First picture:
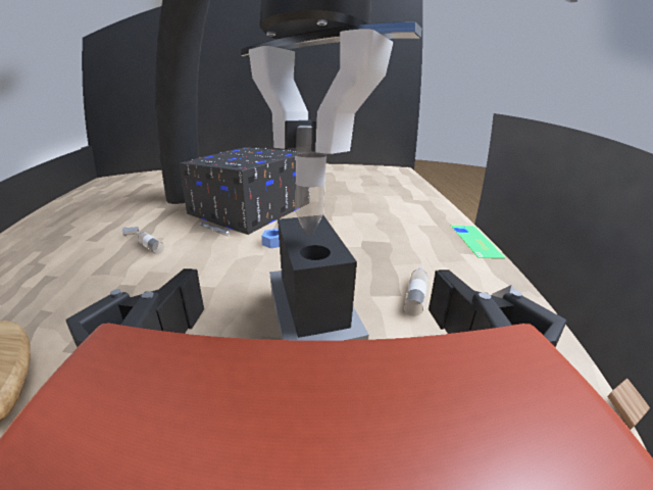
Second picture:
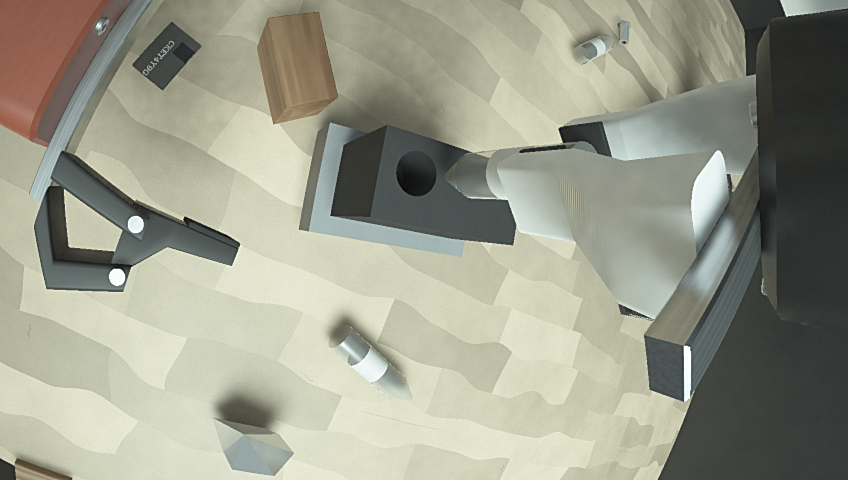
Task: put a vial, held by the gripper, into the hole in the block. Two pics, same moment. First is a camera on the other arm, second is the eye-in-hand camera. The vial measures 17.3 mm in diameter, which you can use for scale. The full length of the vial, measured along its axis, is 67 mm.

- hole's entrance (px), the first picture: [315, 252]
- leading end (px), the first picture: [309, 235]
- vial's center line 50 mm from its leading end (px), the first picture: [311, 155]
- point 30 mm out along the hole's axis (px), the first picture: [315, 205]
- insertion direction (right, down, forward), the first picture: [-0.02, 0.88, 0.47]
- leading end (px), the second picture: [449, 176]
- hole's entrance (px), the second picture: [416, 173]
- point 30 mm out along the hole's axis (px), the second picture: [459, 166]
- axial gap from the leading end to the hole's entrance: 6 mm
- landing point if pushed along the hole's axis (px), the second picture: [441, 177]
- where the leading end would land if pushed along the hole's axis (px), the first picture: [309, 243]
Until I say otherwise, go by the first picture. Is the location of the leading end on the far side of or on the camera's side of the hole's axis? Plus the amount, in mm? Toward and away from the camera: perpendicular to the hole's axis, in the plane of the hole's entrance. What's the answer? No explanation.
far side, 11 mm
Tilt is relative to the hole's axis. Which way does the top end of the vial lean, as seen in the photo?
Right
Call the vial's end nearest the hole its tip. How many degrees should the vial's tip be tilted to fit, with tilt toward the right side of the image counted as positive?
2°
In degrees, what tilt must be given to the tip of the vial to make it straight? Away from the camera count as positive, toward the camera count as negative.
+2°
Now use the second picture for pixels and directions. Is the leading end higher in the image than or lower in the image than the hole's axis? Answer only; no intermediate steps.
lower
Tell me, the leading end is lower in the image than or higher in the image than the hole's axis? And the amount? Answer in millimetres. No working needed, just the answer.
lower, 3 mm
